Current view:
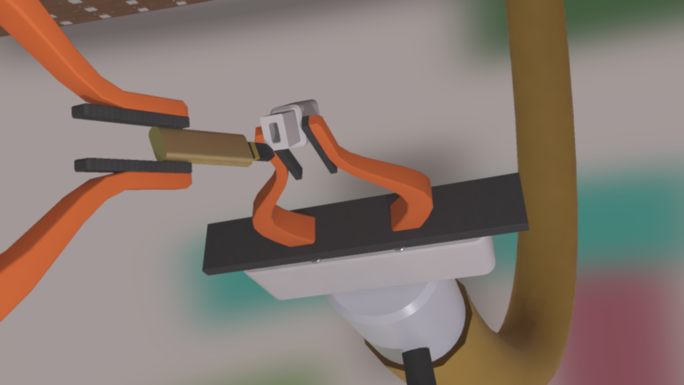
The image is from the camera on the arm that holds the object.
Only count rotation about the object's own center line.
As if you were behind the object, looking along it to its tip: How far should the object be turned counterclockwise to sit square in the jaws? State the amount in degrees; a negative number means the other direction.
-21
